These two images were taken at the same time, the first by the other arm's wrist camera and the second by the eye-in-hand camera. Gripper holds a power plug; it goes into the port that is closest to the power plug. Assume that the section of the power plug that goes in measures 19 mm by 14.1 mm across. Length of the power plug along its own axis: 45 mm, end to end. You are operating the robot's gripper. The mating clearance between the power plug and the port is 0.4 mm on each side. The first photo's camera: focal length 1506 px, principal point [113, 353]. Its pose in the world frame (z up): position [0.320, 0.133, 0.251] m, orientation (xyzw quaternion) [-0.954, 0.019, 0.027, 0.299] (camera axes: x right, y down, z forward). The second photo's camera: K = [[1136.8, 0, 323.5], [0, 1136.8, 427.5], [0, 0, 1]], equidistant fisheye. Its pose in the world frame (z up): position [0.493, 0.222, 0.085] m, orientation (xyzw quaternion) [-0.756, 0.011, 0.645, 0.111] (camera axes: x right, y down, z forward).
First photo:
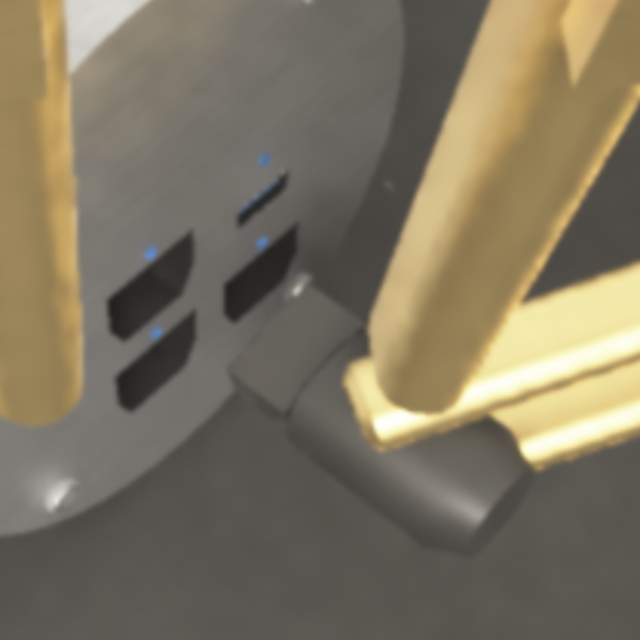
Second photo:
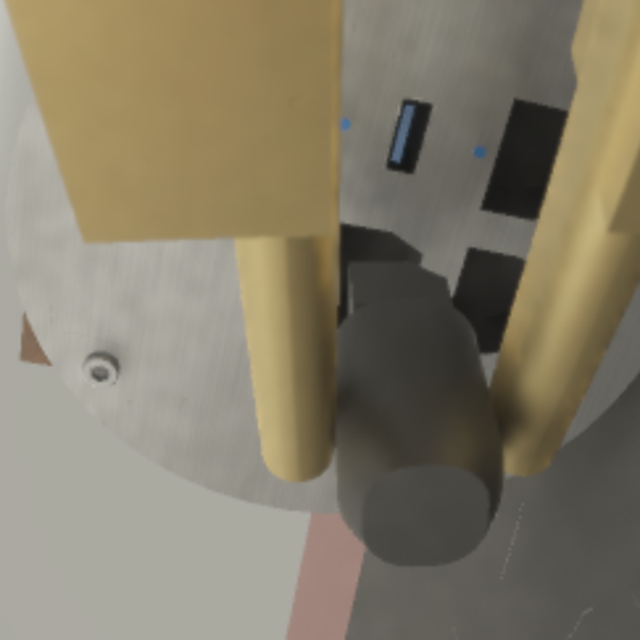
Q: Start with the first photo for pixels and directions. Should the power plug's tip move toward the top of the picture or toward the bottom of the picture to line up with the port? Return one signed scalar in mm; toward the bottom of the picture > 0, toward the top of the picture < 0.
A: 4.8
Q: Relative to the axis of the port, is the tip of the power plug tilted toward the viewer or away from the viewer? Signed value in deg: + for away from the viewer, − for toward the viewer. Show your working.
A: If it were straight, the power plug would be seen about 68° from end-on
It's seen about 68° from end-on
Its back end leans 68 - 68 = 0°
Answer: 0
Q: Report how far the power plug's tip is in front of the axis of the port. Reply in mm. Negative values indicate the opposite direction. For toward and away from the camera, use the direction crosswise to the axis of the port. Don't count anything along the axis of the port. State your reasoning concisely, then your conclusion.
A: The first photo: tip at [272, 344], port at [152, 291]
The second photo: tip at [397, 317], port at [369, 282]
Let g be the gap along the axis, d the offset away from the first photo's camera, and s the offset downward in the first photo
s ≈ -4.8 mm
In the first photo it looks 20.3 mm out along the axis: 0.89 g + 0.45 d = 20.3
In the second photo it looks 3.5 mm across the axis (right is positive): 0.99 d + 0.15 s = 3.5
Solving: g = 20.7 mm, d = 4.3 mm
Answer: -4.3
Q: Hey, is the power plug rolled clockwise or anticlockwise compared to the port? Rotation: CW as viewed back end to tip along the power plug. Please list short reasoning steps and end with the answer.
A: Across its tip, its midline runs from [232, 387] to [311, 302]
Matched to the port, that would run from [231, 380] to [311, 309]
So it's rolled about 13° anticlockwise
Answer: Anticlockwise
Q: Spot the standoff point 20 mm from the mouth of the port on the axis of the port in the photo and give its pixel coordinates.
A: [242, 360]
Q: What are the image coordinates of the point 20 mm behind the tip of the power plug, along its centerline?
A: [369, 416]
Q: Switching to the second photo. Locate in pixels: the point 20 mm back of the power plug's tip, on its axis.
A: [408, 395]
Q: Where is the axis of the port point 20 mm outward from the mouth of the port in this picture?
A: [377, 348]
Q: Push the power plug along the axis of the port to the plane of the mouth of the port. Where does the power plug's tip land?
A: [387, 251]
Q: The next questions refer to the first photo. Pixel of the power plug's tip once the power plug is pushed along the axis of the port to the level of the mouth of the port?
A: [179, 275]
